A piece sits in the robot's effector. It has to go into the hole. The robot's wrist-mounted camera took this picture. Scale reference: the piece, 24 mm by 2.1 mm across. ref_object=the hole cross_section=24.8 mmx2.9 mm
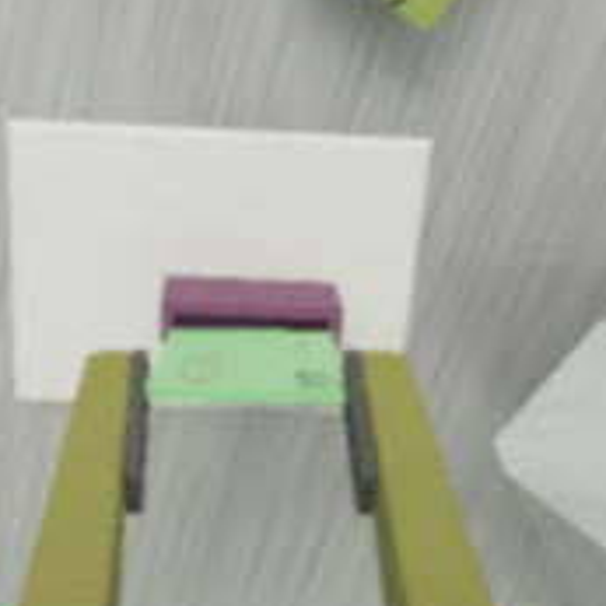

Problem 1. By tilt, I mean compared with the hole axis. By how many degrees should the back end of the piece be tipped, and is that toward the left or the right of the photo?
2°, toward the right.

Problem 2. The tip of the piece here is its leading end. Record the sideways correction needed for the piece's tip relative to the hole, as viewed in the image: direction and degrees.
Left, 2°

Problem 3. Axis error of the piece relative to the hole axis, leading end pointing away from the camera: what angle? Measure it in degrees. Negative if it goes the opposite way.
9

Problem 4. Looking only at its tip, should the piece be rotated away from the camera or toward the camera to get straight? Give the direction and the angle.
Toward the camera, 9°

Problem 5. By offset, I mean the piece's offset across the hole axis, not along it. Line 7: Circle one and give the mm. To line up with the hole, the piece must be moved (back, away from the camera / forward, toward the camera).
Back, away from the camera, 1.4 mm

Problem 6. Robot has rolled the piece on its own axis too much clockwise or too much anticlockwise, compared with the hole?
anticlockwise

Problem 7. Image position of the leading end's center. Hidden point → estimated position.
(250, 337)

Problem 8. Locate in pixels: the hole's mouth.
(251, 326)

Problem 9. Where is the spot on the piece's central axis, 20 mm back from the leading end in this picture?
(247, 370)

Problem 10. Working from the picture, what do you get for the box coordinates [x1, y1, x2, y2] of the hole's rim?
[172, 314, 330, 338]

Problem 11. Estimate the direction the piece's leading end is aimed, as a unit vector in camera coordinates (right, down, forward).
[0.06, -0.24, 0.97]

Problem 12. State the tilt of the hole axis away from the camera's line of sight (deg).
21

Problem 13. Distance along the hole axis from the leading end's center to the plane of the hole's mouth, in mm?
8.3 mm

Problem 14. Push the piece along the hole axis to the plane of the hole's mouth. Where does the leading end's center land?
(249, 318)
